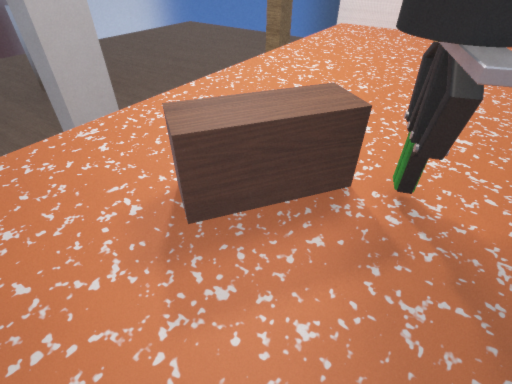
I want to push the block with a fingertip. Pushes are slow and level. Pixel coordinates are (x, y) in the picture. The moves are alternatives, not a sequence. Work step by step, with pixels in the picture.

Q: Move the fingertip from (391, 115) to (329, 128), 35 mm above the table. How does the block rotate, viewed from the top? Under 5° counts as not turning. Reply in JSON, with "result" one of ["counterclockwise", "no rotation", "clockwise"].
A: Center of mass: (265, 148)
Looking along the push, its line passes 1 mm right of the center of mass.
That leaves almost no lever to turn it.
Answer: {"result": "no rotation"}

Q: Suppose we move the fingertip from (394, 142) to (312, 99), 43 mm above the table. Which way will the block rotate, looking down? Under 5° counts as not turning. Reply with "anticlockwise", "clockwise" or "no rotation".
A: Center of mass: (265, 148)
Looking along the push, its line passes 59 mm right of the center of mass.
Pushing on the right turns it counterclockwise.
Answer: anticlockwise

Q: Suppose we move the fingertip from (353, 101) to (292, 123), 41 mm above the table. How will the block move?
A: Center of mass: (265, 148)
The line of the push goes through the center of mass.
That leaves almost no lever to turn it.
Answer: It slides along with almost no turn.

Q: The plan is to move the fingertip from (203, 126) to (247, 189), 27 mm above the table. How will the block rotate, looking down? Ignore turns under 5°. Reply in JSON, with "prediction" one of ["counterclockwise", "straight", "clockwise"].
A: Center of mass: (265, 148)
Looking along the push, its line passes 26 mm right of the center of mass.
Pushing on the right turns it counterclockwise.
Answer: {"prediction": "counterclockwise"}

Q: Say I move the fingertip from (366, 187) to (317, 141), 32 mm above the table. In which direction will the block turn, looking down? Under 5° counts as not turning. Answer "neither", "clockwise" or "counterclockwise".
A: Center of mass: (265, 148)
Looking along the push, its line passes 35 mm right of the center of mass.
Pushing on the right turns it counterclockwise.
Answer: counterclockwise
